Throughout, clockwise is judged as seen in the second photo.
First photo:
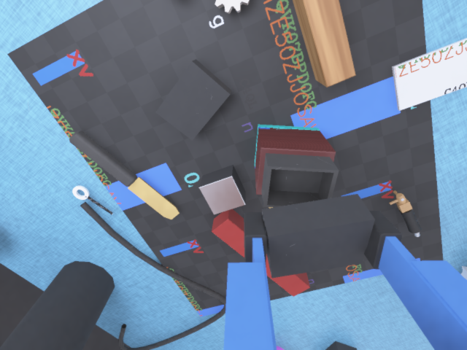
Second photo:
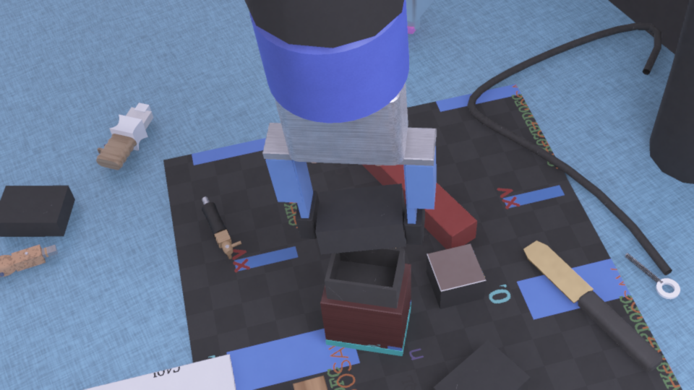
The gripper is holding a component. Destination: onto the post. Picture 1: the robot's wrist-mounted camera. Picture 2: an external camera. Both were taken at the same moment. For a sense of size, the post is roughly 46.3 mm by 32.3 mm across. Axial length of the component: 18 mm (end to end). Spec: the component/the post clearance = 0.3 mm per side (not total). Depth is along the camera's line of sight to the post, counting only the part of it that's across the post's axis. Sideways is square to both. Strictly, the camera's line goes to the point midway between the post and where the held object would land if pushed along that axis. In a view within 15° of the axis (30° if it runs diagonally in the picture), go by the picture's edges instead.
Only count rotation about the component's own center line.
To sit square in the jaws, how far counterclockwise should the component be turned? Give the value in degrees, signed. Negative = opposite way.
-6
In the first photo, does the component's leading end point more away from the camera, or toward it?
Away
